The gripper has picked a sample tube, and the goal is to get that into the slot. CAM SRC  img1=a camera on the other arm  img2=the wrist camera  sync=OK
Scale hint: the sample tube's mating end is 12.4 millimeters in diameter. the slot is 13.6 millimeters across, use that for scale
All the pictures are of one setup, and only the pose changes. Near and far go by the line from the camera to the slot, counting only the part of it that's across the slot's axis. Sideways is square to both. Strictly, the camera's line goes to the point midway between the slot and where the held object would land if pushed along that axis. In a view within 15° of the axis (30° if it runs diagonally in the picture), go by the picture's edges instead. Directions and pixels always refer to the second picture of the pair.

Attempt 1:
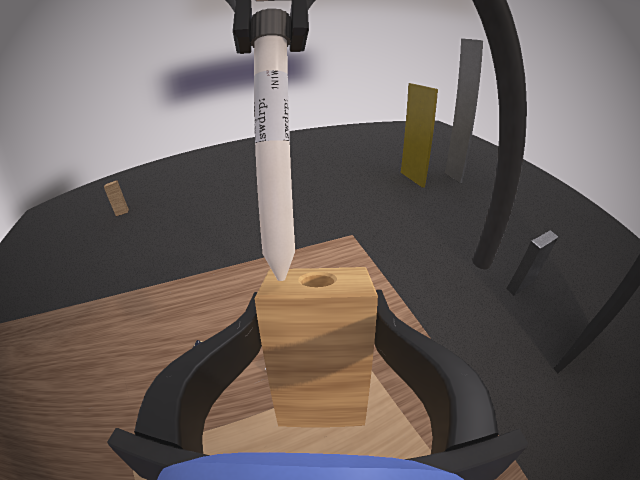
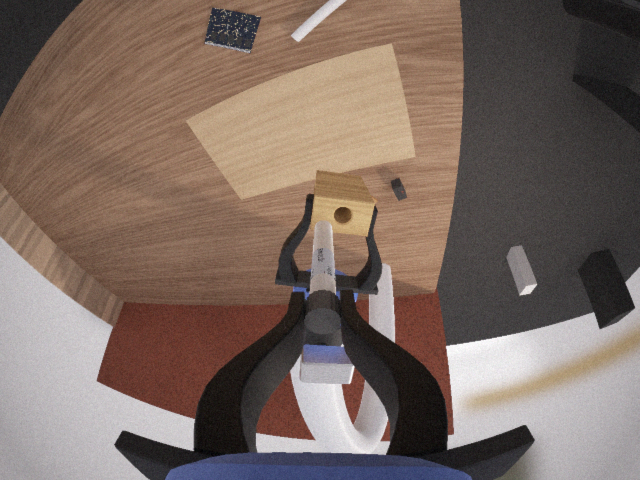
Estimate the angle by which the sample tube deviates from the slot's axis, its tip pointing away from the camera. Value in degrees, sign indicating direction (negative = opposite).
2
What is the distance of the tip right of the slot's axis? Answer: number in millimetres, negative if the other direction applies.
-14.9
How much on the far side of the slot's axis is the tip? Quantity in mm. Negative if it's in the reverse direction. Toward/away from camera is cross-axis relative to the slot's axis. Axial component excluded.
2.6
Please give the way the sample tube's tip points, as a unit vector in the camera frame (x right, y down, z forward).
[0.01, -0.45, 0.89]

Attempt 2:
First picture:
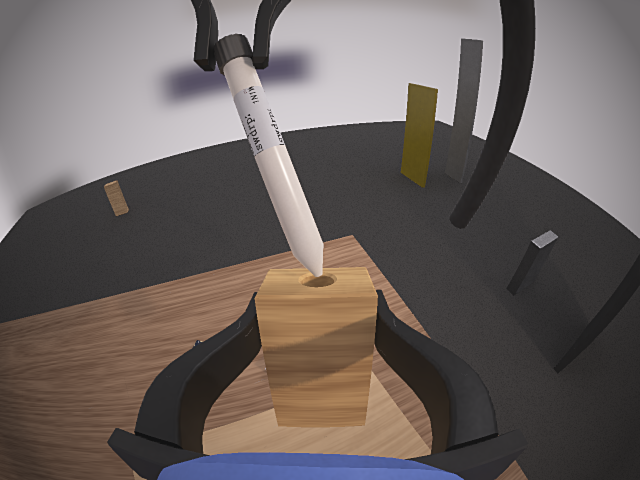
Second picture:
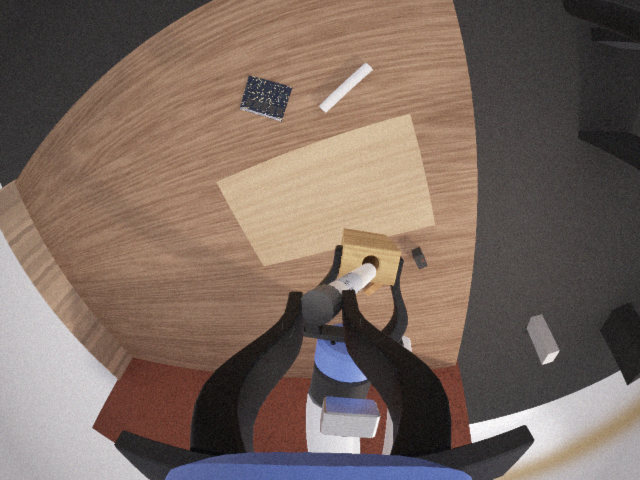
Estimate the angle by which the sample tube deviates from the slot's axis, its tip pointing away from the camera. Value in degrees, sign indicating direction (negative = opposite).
14
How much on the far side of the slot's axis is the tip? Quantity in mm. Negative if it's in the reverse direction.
3.1
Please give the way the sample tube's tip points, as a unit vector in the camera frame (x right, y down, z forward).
[0.39, -0.05, 0.92]

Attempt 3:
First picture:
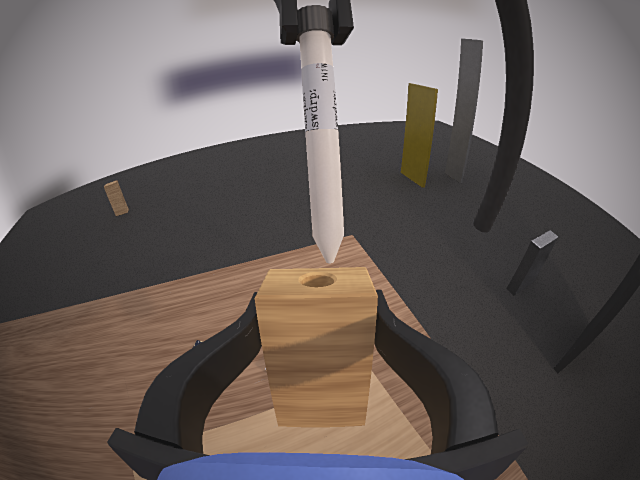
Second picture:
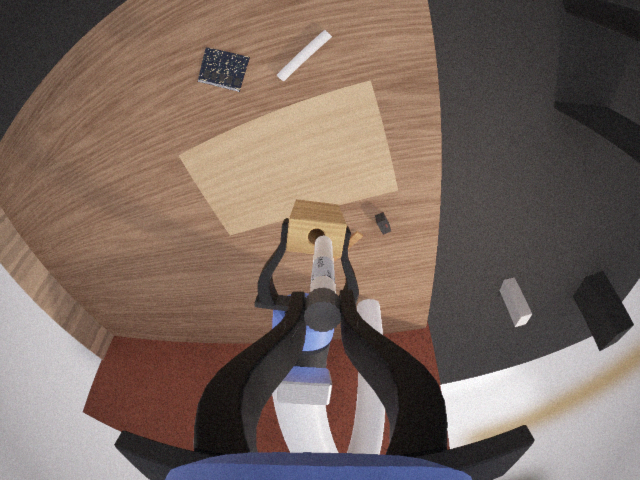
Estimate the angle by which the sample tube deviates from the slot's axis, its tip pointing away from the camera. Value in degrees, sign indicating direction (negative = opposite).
1
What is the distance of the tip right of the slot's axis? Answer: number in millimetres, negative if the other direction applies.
5.4
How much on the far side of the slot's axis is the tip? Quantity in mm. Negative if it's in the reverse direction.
-0.3
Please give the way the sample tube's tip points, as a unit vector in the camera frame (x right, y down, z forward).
[0.02, -0.31, 0.95]

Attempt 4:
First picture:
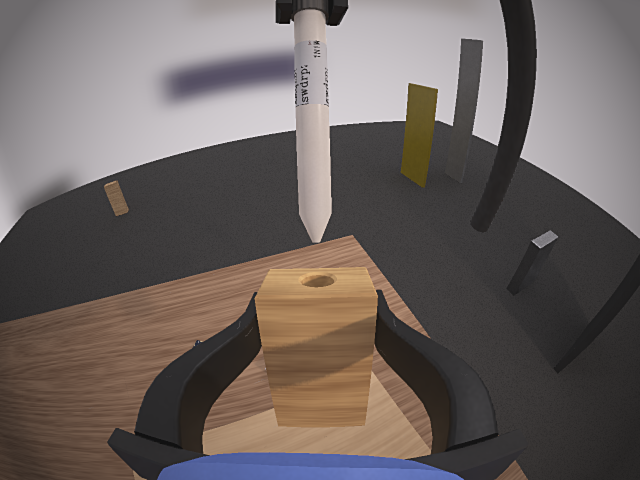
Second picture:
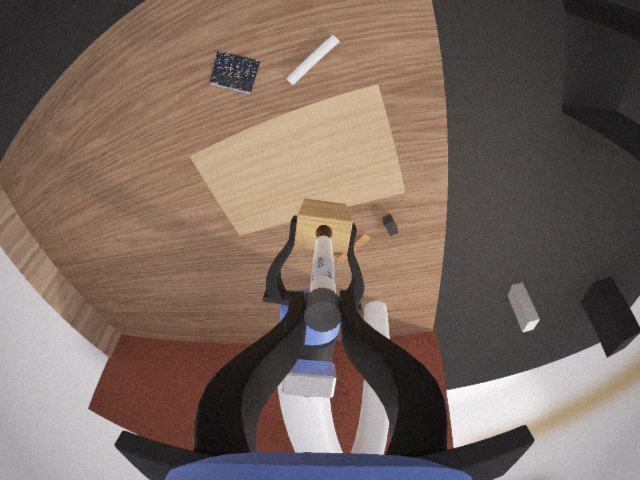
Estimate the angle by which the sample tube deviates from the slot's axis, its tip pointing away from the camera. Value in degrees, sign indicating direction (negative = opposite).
0
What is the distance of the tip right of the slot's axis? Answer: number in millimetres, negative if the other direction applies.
0.0
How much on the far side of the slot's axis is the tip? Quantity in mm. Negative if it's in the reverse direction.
0.0
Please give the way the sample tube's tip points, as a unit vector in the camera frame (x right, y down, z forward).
[0.02, -0.31, 0.95]
